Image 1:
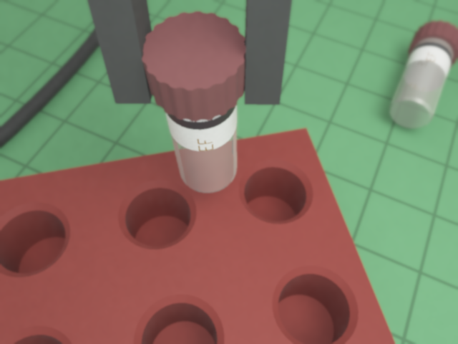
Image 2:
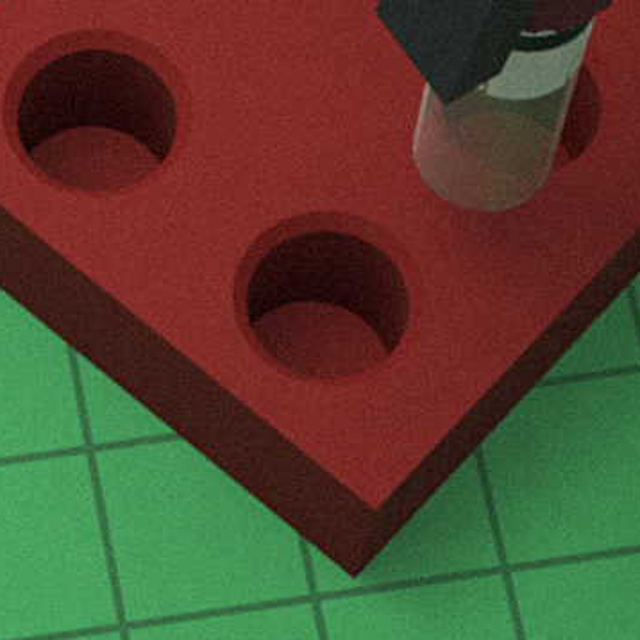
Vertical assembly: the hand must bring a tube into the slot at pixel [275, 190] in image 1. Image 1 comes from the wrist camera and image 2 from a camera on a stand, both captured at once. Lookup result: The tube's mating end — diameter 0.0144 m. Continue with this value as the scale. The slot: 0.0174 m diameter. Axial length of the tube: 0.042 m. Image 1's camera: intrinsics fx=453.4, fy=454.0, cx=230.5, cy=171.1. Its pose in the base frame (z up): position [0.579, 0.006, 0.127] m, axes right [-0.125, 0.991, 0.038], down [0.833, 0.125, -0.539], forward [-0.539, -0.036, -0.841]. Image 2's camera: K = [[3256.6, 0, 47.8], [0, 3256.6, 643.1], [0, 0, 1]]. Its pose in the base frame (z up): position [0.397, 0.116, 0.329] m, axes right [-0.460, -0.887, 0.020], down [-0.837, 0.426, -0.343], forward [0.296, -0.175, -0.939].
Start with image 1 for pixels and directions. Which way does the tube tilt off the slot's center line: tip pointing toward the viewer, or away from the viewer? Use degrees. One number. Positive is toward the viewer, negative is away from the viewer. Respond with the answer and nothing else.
-4.4
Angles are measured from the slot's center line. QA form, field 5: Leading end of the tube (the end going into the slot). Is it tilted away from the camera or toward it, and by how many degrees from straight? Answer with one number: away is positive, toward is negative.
4.4°
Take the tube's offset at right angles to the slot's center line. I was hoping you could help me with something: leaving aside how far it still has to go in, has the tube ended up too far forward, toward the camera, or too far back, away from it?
forward
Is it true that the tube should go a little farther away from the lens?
Yes
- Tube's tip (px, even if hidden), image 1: (208, 168)
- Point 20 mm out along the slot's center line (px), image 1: (286, 147)
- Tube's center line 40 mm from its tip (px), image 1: (195, 58)
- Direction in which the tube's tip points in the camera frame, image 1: [0.01, 0.48, 0.88]
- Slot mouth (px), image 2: (329, 297)
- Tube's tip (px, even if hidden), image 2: (481, 156)
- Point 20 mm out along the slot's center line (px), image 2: (349, 208)
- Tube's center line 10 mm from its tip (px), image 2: (495, 101)
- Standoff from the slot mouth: 10.9 mm
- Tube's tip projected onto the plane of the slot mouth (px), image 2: (466, 206)
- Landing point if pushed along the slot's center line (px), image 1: (208, 190)
